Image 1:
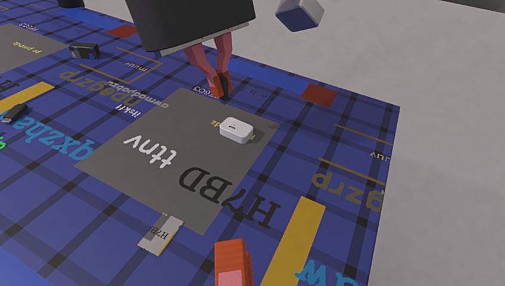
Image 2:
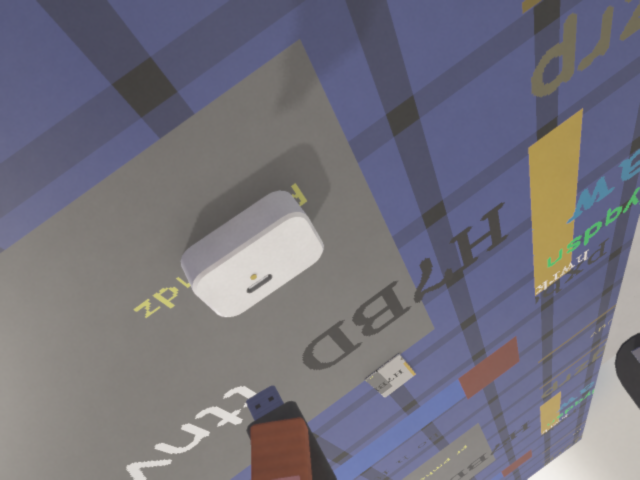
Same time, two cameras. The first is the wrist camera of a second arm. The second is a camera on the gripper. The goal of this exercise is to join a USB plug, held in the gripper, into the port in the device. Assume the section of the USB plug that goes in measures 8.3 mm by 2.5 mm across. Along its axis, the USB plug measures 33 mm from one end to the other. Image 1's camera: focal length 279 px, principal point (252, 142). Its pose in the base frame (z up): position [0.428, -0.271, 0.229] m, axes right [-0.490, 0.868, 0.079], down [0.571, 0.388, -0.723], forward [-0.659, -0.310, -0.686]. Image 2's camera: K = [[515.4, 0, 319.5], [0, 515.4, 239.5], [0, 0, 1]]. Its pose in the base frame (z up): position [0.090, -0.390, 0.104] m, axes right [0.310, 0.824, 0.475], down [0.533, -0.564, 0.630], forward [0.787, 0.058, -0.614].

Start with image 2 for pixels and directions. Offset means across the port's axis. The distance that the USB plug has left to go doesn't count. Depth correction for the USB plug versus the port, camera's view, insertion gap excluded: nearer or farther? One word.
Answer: nearer

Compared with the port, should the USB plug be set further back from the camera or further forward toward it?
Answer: Further forward

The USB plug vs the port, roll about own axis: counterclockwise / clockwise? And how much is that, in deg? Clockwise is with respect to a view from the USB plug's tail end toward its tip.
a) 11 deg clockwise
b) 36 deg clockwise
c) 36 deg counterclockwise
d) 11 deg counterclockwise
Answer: a

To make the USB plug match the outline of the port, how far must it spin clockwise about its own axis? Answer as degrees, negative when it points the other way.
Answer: -11

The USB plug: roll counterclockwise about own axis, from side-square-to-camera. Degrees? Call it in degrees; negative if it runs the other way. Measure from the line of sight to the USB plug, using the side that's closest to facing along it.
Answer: 2
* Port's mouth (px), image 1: (232, 127)
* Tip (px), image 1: (222, 103)
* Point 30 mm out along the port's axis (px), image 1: (232, 107)
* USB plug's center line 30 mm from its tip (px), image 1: (222, 80)
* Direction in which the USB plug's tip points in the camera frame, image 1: [-0.08, 0.72, 0.69]
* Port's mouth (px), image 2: (259, 283)
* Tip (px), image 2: (260, 393)
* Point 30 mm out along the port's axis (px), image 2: (306, 363)
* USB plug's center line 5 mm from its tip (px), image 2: (268, 410)
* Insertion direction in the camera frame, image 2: [-0.47, -0.63, 0.61]
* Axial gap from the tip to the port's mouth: 29 mm
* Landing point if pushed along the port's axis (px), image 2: (219, 310)
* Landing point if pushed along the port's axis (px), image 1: (222, 123)

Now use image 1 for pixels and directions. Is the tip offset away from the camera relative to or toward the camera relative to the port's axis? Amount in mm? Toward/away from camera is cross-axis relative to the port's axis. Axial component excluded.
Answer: Away, 8 mm
